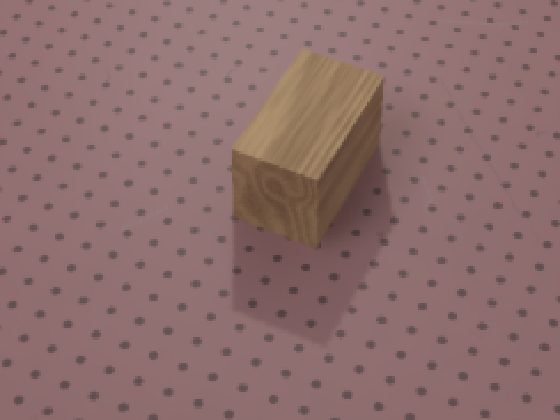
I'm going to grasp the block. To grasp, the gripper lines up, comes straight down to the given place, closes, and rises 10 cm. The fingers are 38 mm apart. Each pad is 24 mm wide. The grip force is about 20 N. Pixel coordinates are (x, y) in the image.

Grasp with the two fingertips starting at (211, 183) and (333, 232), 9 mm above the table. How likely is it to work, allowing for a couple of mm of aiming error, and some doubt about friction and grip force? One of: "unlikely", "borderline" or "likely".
likely
